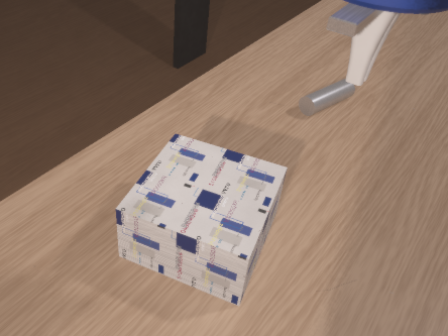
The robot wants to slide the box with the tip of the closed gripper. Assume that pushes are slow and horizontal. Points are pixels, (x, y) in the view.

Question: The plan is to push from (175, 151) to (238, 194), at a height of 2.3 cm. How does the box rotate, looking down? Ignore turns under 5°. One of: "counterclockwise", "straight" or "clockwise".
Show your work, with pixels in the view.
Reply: In the view, it goes mostly right.
The center of mass is at (204, 211).
The push's line passes above the center of mass.
Pushing right, above the center of mass, turns it clockwise.
Answer: clockwise
